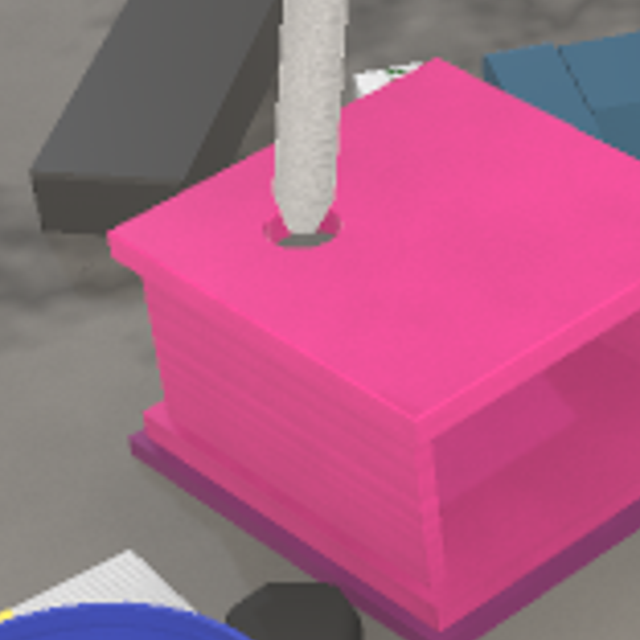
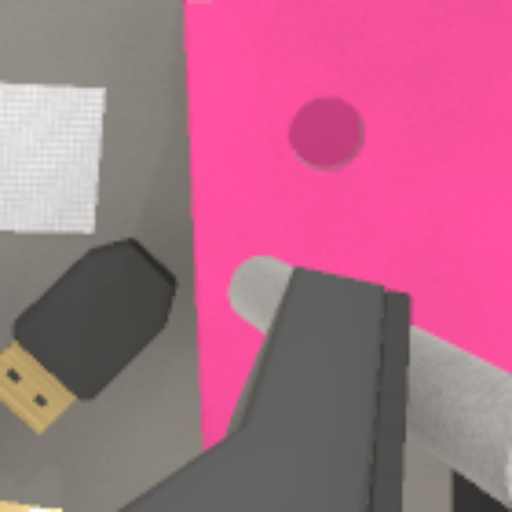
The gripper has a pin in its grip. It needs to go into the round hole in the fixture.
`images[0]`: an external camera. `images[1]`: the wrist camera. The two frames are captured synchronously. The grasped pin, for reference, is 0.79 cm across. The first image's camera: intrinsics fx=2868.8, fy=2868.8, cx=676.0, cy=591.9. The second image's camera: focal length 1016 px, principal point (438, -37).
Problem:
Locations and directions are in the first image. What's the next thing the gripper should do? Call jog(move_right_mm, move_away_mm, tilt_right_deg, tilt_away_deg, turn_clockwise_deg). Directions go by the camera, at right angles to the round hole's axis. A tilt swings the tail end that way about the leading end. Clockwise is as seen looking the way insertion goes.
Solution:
jog(0.3, 19.5, -11, -14, 0)
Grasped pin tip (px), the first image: (301, 230)
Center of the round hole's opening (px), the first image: (303, 225)
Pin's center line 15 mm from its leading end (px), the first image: (308, 118)
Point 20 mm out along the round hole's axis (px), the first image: (285, 100)
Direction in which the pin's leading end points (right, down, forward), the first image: [-0.11, 0.90, 0.42]
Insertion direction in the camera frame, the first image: [0.03, 0.75, 0.66]
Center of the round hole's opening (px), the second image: (327, 135)
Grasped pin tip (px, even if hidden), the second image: (248, 281)
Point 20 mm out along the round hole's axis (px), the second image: (341, 164)
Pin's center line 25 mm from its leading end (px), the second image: (320, 324)
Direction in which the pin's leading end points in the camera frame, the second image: [-0.47, 0.09, 0.88]
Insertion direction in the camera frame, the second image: [-0.19, -0.01, 0.98]
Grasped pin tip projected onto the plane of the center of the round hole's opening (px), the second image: (248, 253)
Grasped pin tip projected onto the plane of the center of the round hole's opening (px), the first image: (312, 307)
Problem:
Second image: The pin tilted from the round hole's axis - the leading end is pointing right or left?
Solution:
Left
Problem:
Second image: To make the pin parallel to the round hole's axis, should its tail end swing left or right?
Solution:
Left
